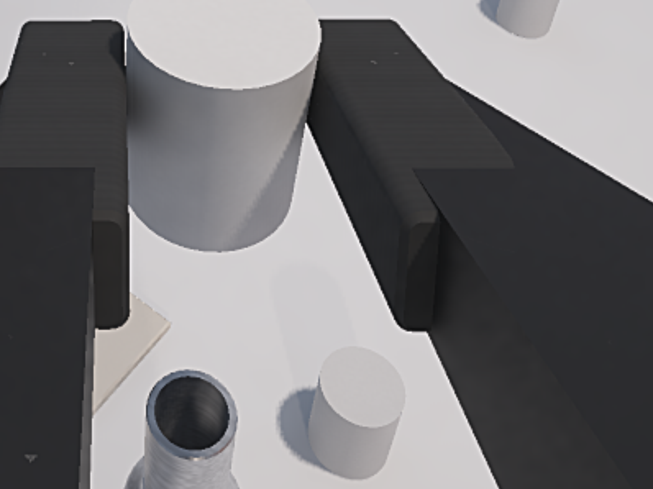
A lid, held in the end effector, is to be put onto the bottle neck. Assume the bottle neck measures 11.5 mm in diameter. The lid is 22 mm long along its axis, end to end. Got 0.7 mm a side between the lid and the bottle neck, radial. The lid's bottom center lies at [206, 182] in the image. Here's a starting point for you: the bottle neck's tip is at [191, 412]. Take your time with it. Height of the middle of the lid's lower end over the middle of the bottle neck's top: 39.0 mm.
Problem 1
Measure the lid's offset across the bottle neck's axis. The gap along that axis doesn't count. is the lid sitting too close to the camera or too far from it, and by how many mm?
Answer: too far from the camera, 3 mm
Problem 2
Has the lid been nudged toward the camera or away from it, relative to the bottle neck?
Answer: Away from it
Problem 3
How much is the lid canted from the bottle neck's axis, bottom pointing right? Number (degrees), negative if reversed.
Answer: -1
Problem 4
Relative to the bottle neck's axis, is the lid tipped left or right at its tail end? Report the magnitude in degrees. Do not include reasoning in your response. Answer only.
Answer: 1° right
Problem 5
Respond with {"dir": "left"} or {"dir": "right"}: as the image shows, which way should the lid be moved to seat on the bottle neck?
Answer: {"dir": "right"}
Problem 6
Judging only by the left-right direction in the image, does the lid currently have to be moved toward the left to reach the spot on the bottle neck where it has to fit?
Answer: No
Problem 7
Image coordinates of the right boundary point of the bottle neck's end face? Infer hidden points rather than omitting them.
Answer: [237, 420]
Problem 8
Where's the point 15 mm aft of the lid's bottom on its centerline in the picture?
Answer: [217, 77]
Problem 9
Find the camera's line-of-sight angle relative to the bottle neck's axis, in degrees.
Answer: 29
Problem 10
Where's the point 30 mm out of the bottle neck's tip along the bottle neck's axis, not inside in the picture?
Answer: [205, 263]
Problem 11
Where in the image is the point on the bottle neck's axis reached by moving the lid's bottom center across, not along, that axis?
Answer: [210, 208]
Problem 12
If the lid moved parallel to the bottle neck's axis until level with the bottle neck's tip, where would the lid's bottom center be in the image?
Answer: [188, 386]
